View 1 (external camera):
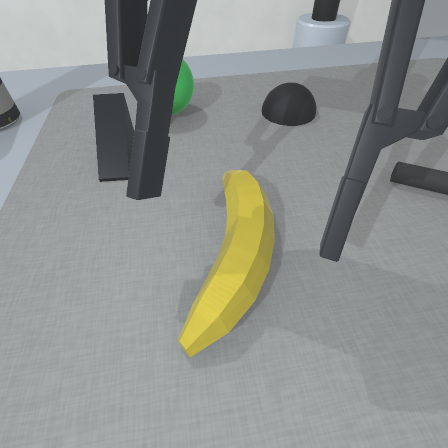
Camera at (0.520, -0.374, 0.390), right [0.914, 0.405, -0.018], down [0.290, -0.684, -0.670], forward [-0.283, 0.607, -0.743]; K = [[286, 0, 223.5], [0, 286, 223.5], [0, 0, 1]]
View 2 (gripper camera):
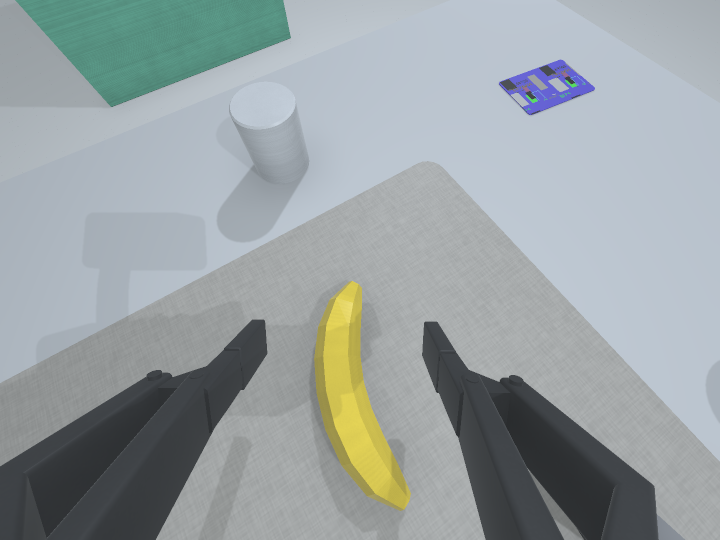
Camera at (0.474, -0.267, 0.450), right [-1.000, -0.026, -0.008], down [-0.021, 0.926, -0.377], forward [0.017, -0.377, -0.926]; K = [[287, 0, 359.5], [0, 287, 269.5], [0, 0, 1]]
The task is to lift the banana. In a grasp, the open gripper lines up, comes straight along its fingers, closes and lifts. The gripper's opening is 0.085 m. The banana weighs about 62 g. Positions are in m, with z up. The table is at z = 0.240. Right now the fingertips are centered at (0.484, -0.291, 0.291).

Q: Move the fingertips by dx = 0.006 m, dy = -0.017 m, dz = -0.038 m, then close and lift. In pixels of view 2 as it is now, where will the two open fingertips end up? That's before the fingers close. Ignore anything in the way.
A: (278, 320) and (401, 321)

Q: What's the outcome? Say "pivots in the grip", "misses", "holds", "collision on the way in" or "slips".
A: holds

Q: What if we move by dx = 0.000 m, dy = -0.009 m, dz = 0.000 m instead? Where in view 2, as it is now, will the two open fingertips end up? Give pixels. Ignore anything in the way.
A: (268, 321) and (421, 323)

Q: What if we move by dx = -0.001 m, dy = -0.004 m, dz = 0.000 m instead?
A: (269, 328) and (423, 330)

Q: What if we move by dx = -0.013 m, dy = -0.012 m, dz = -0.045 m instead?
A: (306, 329) and (427, 331)

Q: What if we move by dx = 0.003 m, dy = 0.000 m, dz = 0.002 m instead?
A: (259, 336) and (417, 338)
